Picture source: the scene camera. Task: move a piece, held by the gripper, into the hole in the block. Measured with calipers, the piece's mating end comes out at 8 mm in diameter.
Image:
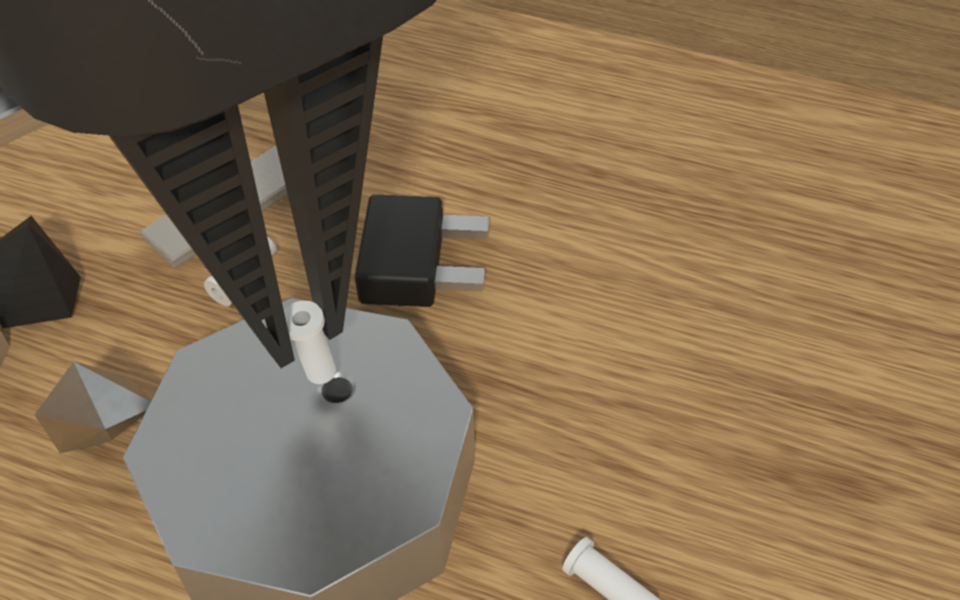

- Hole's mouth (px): (336, 388)
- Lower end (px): (321, 371)
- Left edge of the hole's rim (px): (321, 391)
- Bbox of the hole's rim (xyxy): [320, 375, 352, 401]
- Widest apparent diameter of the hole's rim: 32 px
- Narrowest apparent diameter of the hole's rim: 26 px
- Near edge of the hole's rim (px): (339, 400)
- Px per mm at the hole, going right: 3.8
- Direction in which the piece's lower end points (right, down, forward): [0.09, 0.59, 0.81]
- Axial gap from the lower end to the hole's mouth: 7 mm
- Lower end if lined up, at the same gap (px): (333, 372)
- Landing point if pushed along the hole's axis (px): (324, 386)
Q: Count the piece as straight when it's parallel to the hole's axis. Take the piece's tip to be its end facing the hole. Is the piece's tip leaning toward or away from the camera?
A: It's leaning away from the camera.
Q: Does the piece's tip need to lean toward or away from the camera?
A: It needs to lean toward the camera.
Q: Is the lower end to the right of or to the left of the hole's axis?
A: Left
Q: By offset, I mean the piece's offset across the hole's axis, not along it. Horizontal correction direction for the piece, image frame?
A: right
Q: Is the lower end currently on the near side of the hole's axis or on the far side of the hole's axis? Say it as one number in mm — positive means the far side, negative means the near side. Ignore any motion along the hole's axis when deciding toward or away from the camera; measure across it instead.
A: 1
